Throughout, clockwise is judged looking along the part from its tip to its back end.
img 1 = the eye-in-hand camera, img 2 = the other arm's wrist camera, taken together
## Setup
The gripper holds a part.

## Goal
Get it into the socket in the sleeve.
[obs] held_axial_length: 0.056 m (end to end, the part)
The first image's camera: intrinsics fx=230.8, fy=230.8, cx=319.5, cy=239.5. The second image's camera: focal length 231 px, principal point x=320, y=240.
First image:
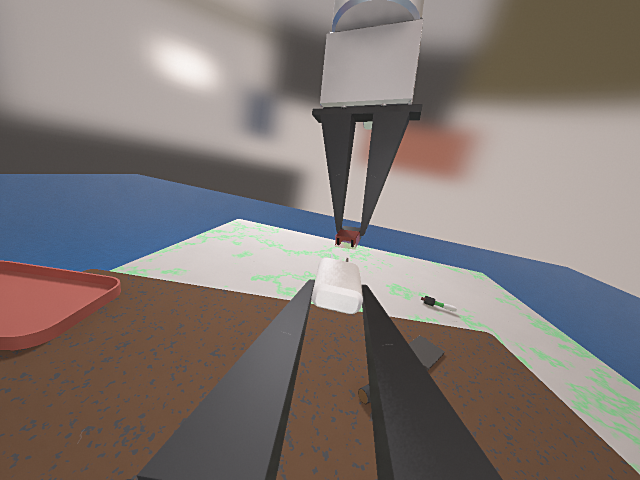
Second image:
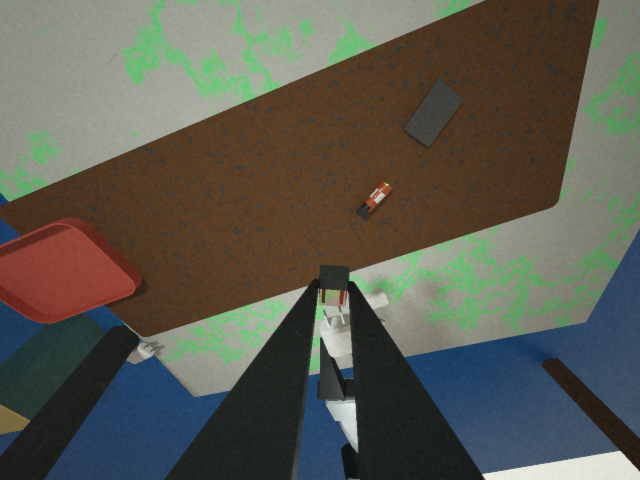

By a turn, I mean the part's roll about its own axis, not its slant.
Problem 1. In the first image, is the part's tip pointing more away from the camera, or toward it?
Away

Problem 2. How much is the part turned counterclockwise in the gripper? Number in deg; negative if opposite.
8
